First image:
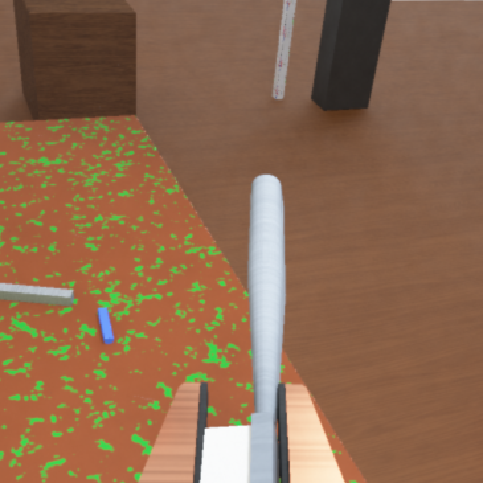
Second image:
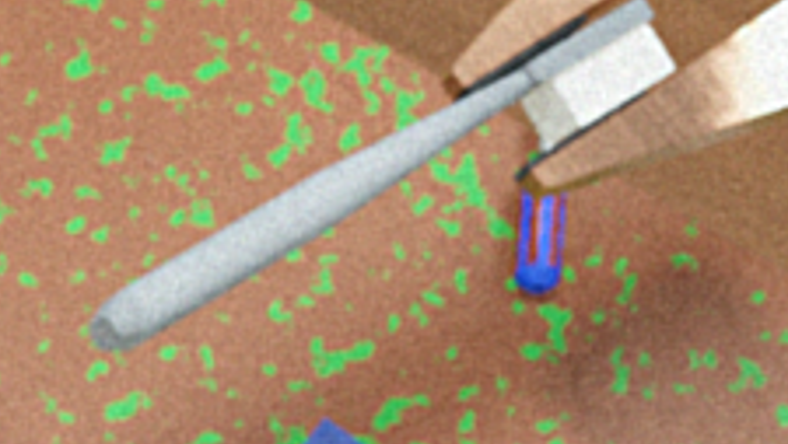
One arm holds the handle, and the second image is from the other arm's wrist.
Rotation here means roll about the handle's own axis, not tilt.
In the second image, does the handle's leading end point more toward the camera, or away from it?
Toward
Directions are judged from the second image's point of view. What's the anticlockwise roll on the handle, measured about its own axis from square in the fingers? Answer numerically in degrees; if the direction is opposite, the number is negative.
-9
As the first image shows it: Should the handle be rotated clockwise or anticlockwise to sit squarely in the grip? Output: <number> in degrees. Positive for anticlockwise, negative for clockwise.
-9
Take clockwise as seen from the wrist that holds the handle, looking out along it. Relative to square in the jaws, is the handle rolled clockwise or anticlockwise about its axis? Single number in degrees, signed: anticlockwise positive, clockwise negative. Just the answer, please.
+9
